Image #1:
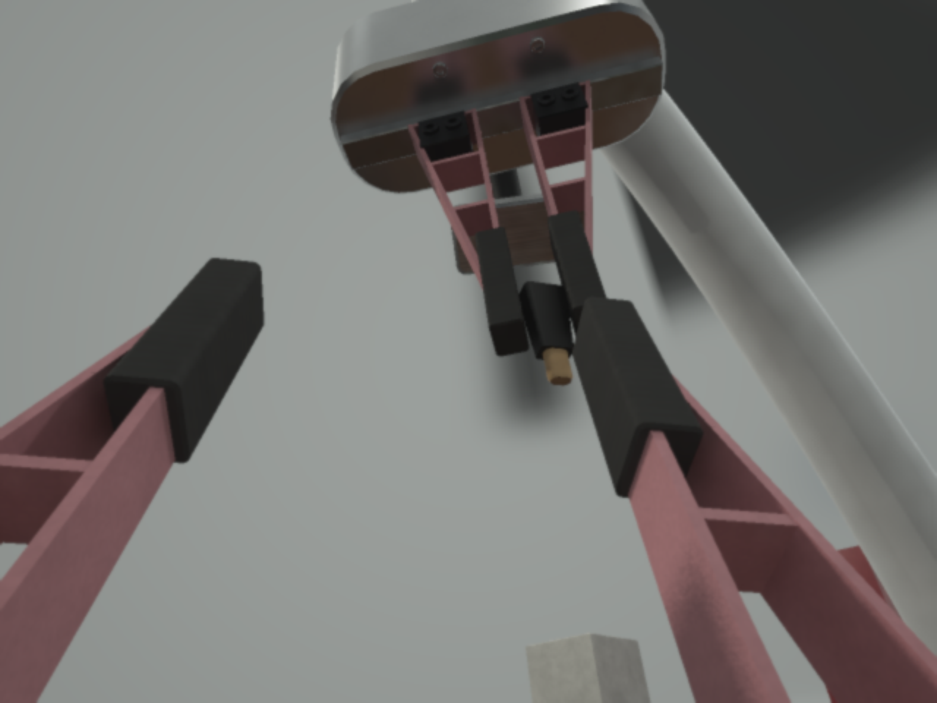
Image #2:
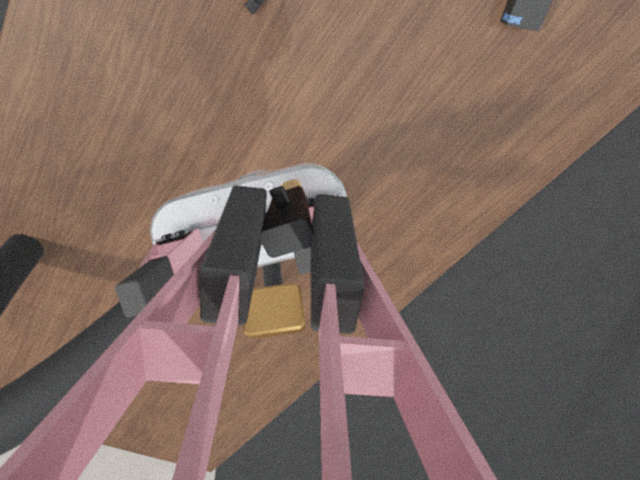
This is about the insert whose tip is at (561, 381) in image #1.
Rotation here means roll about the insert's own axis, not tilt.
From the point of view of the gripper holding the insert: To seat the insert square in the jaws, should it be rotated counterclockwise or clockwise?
clockwise
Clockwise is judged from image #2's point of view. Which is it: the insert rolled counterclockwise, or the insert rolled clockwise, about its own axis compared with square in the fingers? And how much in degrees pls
counterclockwise, 26.6°
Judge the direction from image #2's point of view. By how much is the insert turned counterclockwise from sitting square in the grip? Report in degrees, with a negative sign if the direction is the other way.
26.6
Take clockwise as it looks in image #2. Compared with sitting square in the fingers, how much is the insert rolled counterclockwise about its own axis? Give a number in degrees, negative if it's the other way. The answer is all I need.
26.6
